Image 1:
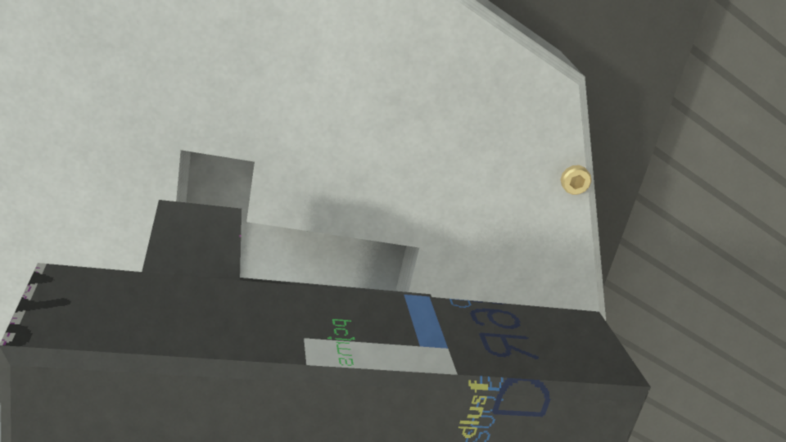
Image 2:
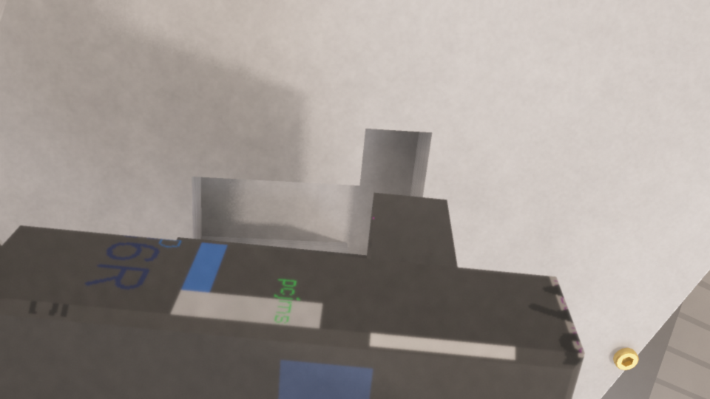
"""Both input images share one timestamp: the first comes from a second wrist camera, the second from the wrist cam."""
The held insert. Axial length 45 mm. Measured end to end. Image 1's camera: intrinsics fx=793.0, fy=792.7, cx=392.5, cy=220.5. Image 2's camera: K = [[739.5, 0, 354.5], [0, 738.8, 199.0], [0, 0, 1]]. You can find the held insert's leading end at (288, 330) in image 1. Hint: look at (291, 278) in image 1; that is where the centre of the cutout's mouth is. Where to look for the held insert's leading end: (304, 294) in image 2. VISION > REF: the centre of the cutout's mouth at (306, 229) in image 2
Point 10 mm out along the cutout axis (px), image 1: (288, 312)
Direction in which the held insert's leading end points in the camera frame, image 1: [-0.16, -0.46, 0.87]
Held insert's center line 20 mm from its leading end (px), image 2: (289, 381)
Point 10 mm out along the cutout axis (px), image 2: (306, 260)
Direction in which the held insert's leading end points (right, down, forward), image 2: [0.04, -0.45, 0.89]
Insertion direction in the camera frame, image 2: [-0.06, -0.46, 0.89]
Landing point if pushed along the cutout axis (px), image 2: (304, 238)
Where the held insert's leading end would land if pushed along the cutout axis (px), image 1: (294, 269)
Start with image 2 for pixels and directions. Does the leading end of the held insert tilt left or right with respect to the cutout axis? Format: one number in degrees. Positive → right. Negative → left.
+5.6
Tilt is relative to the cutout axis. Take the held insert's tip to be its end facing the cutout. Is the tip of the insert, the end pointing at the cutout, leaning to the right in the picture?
Yes
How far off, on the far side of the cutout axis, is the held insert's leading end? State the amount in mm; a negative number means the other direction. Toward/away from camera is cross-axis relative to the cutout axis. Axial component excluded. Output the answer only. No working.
+1.7
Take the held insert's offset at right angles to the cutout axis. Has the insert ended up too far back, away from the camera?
Yes
